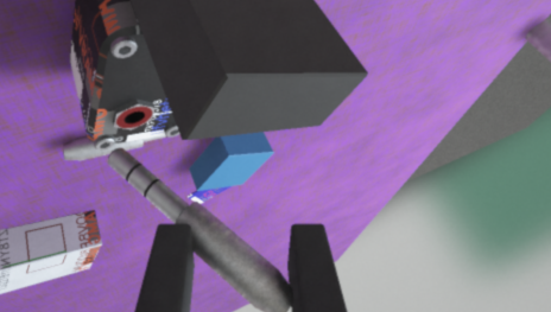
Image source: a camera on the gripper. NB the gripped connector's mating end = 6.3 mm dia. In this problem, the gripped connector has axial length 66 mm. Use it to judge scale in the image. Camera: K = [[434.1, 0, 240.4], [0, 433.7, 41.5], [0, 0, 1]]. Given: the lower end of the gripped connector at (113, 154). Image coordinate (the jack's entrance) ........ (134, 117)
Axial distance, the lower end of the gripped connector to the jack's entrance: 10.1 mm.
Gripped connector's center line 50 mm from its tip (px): (240, 265)
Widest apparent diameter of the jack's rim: 22 px
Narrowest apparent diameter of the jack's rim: 11 px
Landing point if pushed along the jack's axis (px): (106, 127)
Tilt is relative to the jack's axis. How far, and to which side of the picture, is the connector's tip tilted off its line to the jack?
29° to the left
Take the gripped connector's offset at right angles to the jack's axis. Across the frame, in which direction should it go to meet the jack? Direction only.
right
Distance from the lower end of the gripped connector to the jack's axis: 9.2 mm
